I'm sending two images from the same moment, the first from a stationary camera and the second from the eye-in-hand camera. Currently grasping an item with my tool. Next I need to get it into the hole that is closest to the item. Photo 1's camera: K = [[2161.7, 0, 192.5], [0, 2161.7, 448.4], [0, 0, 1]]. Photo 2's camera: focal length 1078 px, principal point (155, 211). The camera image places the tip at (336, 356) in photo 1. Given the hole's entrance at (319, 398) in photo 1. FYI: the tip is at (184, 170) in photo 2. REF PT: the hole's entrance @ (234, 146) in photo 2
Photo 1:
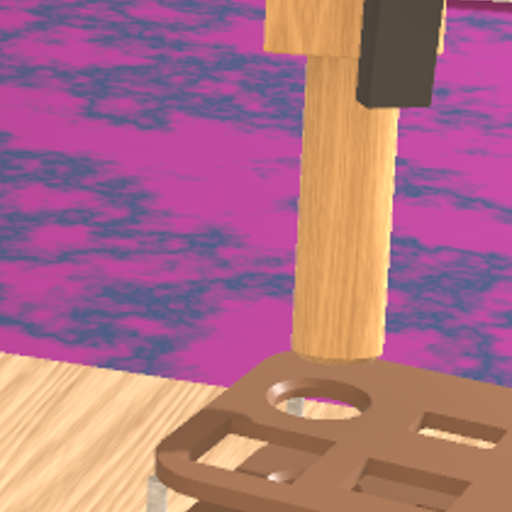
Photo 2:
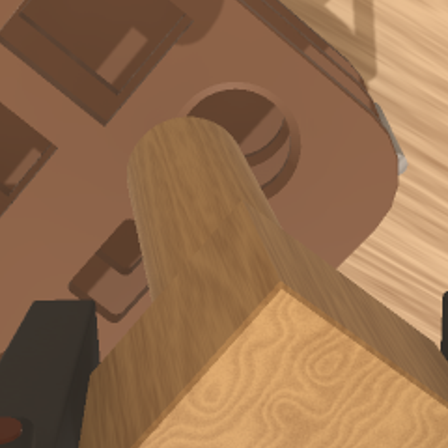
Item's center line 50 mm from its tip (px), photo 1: (348, 163)
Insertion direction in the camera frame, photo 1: [-0.05, 0.91, 0.41]
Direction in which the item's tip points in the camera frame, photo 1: [-0.04, 0.97, 0.25]
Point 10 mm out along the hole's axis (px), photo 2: (234, 160)
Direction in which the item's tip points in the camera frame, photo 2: [-0.10, -0.38, 0.92]
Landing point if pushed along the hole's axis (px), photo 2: (187, 147)
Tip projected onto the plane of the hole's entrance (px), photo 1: (331, 413)
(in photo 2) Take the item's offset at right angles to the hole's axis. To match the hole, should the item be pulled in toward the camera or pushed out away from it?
Pulled in
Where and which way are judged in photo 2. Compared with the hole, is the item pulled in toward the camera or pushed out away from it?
Pushed out
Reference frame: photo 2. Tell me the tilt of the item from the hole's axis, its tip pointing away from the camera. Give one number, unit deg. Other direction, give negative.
-1
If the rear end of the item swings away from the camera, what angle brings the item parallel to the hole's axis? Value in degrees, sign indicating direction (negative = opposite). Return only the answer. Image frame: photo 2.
-1
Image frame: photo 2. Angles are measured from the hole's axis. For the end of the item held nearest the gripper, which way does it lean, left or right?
right
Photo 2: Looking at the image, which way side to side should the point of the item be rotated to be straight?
Right
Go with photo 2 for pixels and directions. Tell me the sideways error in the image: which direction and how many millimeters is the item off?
Left, 10 mm
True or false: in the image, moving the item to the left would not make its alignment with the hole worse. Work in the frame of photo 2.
False
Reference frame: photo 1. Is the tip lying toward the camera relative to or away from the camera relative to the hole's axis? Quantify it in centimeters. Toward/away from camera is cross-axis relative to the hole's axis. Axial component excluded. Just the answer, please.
Toward, 0.9 cm
